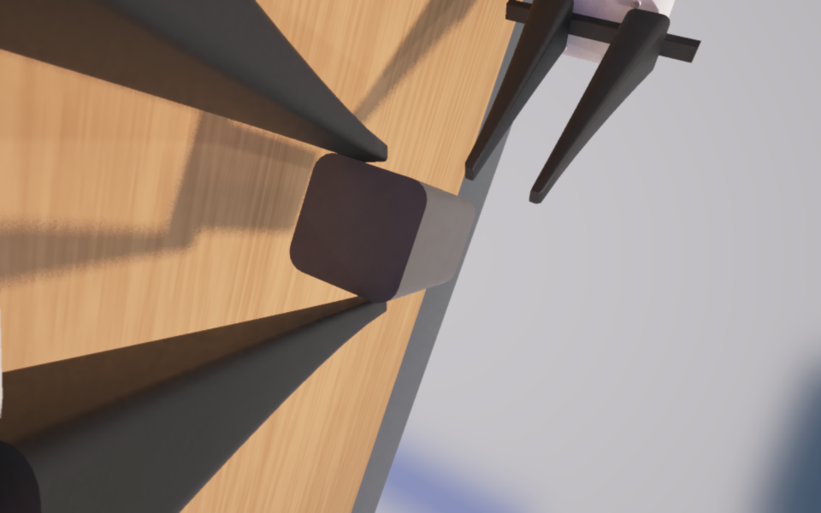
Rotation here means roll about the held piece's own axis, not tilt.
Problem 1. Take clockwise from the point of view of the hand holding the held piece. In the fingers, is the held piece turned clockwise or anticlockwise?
clockwise
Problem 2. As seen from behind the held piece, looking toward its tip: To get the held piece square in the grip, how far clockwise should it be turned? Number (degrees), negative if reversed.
-19
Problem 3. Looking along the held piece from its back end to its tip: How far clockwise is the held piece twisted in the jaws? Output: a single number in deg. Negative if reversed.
19
